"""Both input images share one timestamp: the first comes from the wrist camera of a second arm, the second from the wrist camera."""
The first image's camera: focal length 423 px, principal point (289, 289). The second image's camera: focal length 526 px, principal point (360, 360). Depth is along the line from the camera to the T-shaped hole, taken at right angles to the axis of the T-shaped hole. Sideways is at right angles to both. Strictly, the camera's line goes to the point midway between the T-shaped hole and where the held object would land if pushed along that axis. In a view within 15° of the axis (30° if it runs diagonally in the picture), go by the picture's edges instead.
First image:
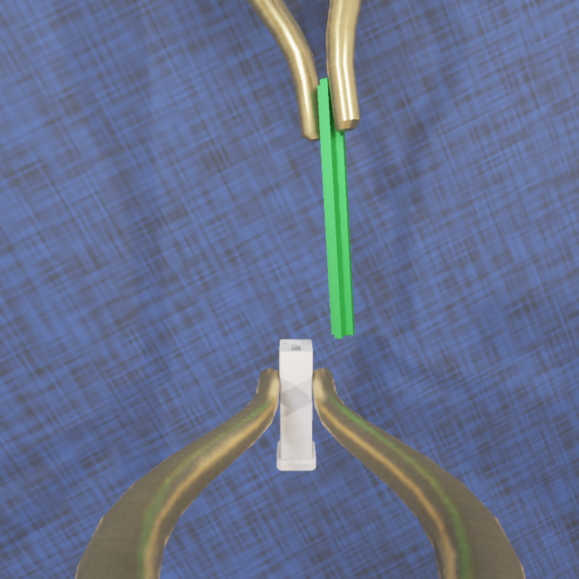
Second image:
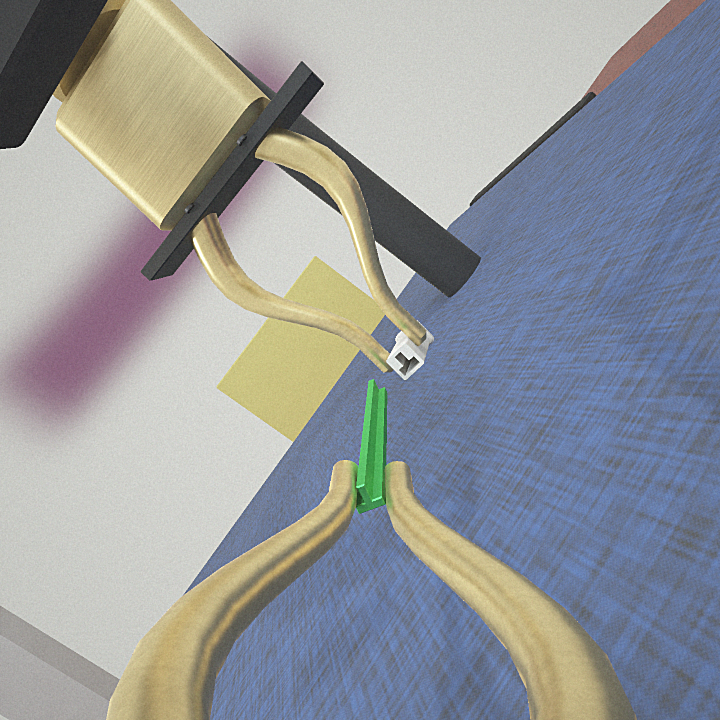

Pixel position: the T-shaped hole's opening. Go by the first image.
(295, 345)
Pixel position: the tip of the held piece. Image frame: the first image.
(341, 336)
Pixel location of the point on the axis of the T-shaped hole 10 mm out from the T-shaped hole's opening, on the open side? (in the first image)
(295, 317)
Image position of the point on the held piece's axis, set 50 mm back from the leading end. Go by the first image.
(333, 185)
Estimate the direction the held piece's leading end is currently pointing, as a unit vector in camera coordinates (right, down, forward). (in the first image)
[0.07, 0.99, 0.13]
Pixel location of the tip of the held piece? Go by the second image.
(375, 387)
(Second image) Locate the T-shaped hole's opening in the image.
(405, 361)
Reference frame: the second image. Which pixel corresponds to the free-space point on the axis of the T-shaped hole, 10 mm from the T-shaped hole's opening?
(402, 368)
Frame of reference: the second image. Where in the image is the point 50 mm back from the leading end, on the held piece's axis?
(370, 442)
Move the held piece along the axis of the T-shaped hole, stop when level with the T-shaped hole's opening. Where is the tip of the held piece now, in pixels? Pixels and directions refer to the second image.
(376, 385)
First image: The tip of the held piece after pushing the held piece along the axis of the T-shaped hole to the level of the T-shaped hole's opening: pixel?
(341, 346)
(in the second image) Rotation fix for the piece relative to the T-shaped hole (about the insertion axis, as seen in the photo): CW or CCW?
CCW
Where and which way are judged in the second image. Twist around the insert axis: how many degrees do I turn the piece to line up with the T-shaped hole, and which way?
22.1°, counterclockwise
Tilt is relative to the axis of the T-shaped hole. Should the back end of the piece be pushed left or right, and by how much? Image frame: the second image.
Left, 7.9°
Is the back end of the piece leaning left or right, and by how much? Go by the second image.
Right, 7.9°
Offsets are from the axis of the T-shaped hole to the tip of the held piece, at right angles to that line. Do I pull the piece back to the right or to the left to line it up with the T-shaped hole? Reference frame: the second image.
right
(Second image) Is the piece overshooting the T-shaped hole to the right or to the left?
left
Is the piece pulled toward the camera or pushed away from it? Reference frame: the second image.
pushed
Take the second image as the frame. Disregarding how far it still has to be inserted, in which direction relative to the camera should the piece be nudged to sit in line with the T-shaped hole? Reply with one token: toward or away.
toward
